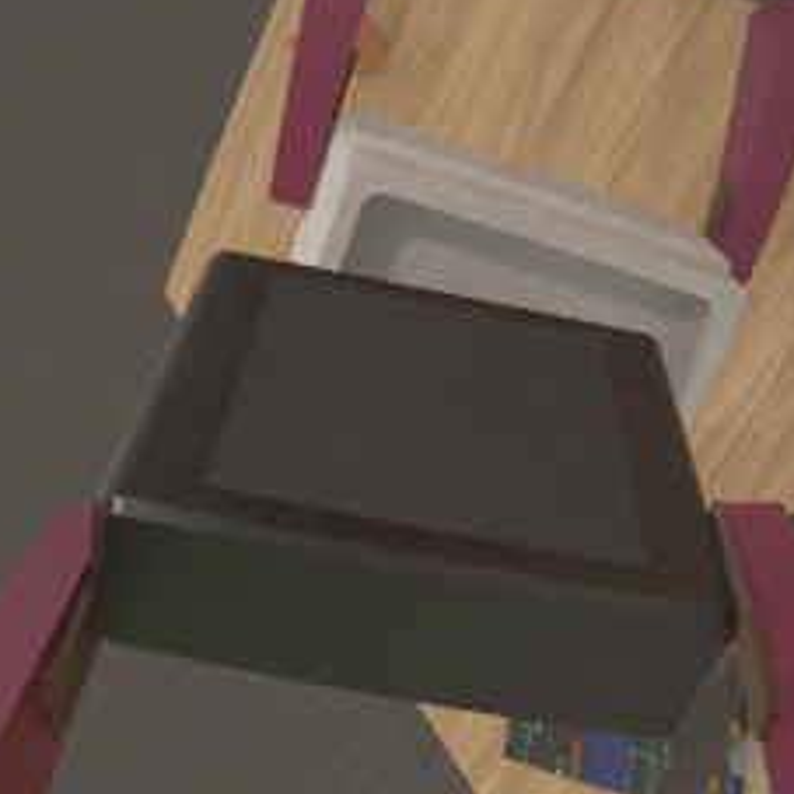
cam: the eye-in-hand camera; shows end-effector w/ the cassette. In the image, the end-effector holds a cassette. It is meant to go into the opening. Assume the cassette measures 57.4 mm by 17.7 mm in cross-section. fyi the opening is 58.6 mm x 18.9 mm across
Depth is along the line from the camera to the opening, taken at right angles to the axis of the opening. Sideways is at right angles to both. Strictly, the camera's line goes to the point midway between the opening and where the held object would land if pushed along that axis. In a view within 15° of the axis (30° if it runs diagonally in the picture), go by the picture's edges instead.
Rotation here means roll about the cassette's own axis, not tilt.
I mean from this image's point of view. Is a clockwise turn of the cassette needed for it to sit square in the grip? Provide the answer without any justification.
no
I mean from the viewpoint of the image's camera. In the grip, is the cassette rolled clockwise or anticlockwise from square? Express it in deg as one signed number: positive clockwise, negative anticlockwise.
+14
